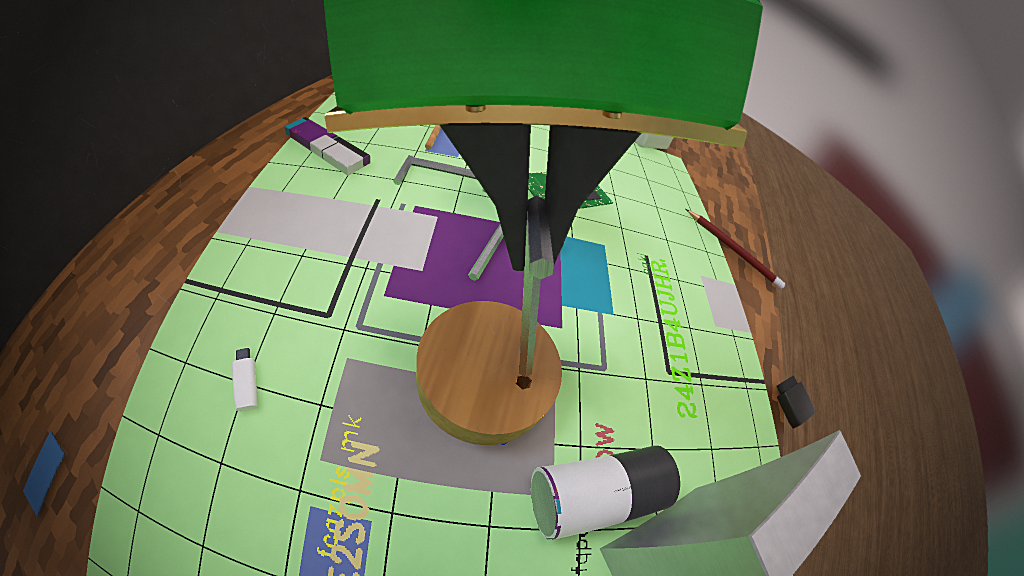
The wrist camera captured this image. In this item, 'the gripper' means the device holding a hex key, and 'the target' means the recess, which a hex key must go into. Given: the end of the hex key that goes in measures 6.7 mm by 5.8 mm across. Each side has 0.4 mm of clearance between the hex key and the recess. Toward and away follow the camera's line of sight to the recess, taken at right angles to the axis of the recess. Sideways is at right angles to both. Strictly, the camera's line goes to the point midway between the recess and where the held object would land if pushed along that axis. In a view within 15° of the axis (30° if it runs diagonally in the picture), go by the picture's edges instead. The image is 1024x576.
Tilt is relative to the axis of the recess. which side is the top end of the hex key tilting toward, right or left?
left
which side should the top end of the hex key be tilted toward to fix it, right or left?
right
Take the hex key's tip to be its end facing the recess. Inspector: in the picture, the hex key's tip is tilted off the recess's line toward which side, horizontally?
Right
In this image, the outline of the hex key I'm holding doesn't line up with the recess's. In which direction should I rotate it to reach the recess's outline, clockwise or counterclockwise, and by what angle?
Clockwise, 11.3°.
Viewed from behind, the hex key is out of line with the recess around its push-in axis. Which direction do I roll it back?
Clockwise
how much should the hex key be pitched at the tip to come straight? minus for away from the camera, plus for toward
-3.8°
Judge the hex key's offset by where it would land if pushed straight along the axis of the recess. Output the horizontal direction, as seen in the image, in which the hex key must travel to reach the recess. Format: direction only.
right
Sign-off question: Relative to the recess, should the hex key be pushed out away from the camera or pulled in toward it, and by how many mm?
In toward the camera, 3 mm
